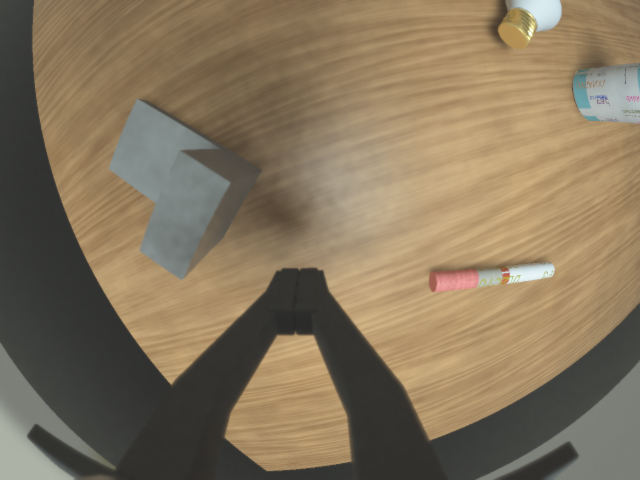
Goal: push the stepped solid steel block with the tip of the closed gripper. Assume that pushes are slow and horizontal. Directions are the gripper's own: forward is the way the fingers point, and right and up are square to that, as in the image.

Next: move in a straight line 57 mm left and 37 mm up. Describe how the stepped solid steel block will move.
It slides along with almost no turn.

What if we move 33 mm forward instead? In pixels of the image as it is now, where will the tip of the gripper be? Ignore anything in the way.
(303, 254)

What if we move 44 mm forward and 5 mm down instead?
(304, 254)
